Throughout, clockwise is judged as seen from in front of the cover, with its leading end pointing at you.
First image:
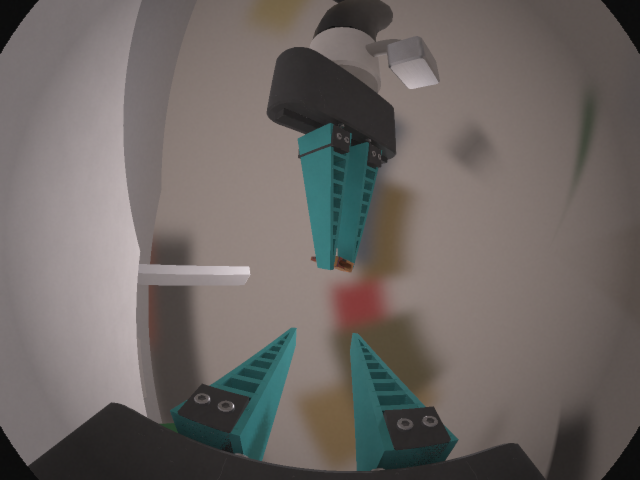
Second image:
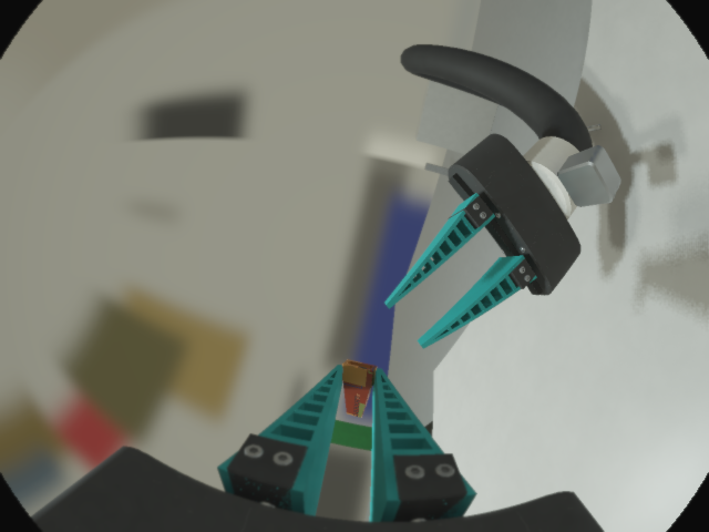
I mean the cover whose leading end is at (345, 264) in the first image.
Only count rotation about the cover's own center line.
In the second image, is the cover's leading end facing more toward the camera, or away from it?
Toward
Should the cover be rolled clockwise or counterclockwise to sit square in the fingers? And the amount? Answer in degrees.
Counterclockwise, 18°
